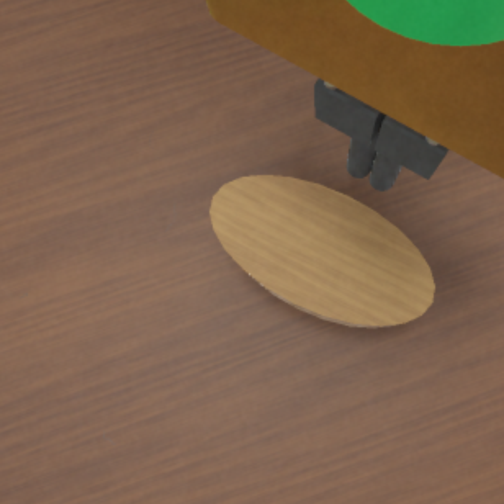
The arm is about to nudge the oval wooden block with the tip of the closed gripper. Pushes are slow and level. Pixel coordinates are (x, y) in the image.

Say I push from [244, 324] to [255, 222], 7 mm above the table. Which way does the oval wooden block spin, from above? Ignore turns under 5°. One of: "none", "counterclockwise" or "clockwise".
clockwise
